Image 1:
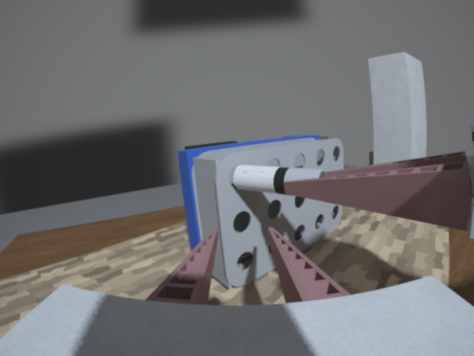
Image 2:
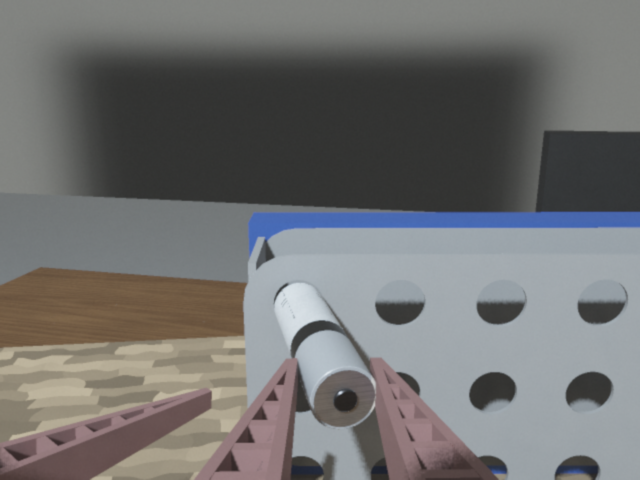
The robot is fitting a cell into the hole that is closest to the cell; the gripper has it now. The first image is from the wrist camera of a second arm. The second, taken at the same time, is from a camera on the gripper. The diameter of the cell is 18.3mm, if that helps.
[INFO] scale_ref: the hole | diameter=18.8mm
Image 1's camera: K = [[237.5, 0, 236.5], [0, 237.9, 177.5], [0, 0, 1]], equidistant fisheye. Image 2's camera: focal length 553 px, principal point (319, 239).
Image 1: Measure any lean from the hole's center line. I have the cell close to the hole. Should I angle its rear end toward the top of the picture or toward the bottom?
Bottom

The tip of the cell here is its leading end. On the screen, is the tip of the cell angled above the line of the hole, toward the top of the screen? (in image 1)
No

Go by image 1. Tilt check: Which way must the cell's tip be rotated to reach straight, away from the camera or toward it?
The tip must be rotated 12° away from the camera.
